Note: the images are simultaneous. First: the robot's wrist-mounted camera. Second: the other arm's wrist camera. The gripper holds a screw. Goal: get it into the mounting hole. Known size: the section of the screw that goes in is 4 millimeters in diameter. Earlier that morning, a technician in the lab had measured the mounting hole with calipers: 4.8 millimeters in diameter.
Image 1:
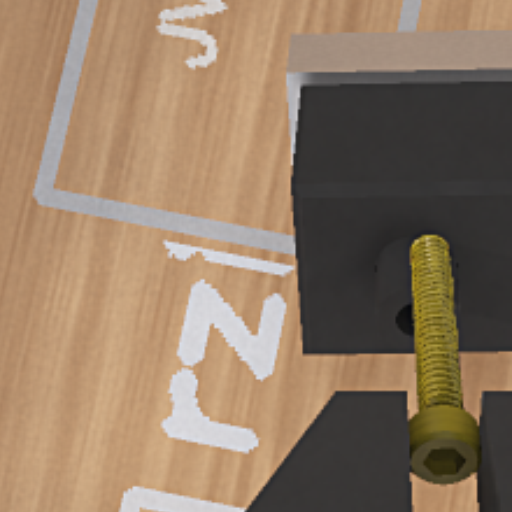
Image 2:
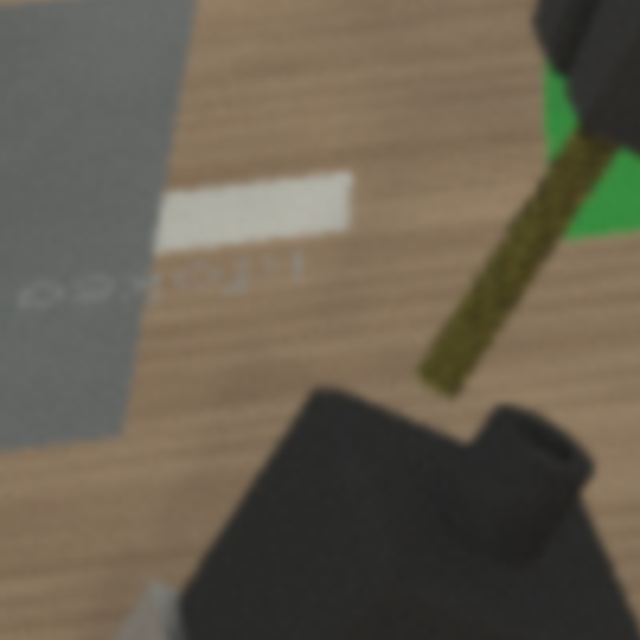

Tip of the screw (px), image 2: (434, 383)
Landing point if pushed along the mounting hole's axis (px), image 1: (429, 248)
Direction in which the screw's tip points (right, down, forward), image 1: [0.00, -0.52, 0.85]
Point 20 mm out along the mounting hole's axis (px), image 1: (426, 467)
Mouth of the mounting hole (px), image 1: (418, 319)
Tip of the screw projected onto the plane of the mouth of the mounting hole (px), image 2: (433, 385)
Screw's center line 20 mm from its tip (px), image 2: (579, 165)
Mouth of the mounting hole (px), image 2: (544, 440)
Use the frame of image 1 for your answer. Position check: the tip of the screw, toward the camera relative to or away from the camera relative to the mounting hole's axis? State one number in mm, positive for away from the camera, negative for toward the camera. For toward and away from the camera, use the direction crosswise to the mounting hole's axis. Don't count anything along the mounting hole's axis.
-9.4
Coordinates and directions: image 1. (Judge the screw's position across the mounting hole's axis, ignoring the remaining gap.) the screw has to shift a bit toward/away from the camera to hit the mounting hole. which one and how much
away, 9.4 mm
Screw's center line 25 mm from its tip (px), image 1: (442, 436)
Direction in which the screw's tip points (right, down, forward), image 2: [-0.57, 0.80, 0.21]
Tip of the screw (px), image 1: (429, 249)
